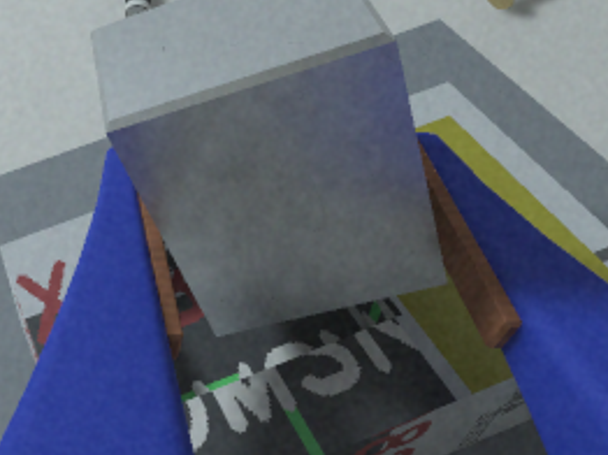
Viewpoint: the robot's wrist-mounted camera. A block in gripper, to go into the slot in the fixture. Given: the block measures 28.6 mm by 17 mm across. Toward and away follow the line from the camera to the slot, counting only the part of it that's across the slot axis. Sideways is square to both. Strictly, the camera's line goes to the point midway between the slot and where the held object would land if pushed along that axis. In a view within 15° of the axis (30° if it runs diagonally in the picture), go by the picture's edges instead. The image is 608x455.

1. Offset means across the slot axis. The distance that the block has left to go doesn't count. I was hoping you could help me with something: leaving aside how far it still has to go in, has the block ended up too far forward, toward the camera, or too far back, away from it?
back

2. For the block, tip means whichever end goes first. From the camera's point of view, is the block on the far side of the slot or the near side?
The far side

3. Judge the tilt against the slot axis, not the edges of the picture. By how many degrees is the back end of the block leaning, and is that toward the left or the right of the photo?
18°, toward the left.

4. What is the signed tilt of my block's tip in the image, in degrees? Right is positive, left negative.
18°

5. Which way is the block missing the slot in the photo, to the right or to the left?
It's missing it to the right.

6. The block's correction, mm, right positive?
-7.3 mm

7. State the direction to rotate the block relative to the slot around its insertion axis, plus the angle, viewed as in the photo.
counterclockwise, 16°

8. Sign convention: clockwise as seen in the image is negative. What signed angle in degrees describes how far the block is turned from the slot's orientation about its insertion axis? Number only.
-16
